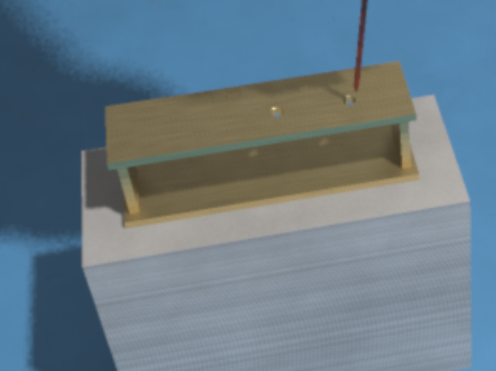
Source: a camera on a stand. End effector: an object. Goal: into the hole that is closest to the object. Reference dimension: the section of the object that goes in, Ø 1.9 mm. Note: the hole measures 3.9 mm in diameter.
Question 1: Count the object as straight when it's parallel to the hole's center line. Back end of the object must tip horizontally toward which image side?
Left

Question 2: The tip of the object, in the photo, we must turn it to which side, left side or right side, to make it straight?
right

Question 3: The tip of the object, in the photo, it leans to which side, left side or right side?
left

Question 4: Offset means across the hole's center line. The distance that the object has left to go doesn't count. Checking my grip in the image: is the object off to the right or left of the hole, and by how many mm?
Right, 2.3 mm

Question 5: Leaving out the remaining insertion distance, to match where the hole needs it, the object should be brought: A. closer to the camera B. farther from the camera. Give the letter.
B

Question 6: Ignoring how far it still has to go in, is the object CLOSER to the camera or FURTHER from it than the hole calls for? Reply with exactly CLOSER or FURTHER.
CLOSER

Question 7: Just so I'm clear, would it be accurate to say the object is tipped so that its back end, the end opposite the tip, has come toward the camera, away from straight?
Yes

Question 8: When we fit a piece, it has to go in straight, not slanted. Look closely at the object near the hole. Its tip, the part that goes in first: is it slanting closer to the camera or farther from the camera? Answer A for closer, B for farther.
B
